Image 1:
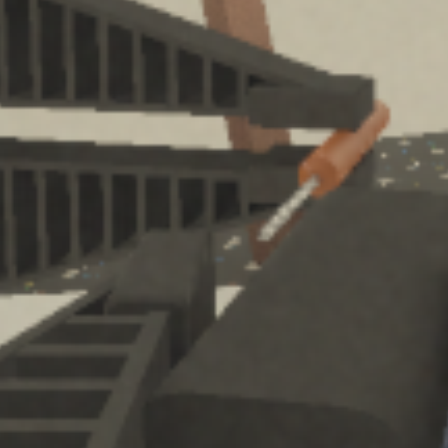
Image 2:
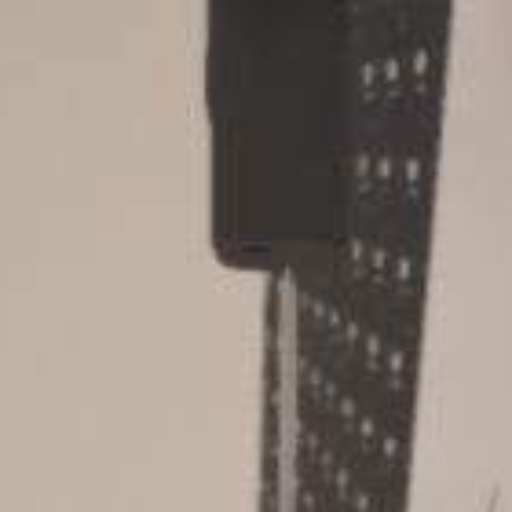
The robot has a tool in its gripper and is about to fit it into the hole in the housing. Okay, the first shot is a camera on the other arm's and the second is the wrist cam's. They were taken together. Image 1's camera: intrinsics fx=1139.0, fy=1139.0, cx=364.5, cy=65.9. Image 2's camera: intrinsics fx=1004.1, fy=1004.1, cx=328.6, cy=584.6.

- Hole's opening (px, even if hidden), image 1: (361, 228)
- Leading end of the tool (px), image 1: (259, 240)
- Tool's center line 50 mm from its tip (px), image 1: (332, 161)
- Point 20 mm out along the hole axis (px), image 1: (385, 190)
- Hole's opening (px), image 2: (255, 250)
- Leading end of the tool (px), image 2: (287, 267)
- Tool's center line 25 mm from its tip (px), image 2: (287, 483)
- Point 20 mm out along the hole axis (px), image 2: (255, 405)
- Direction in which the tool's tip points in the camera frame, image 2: [0.01, -0.99, -0.14]
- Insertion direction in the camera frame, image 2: [0.01, -0.99, -0.14]
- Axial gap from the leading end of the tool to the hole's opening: 5 mm
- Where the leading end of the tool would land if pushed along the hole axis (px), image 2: (288, 224)
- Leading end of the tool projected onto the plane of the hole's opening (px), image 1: (250, 250)
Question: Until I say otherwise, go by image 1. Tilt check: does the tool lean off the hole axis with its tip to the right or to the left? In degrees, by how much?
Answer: 0°
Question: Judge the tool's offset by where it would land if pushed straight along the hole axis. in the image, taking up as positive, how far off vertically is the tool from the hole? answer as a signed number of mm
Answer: -4 mm
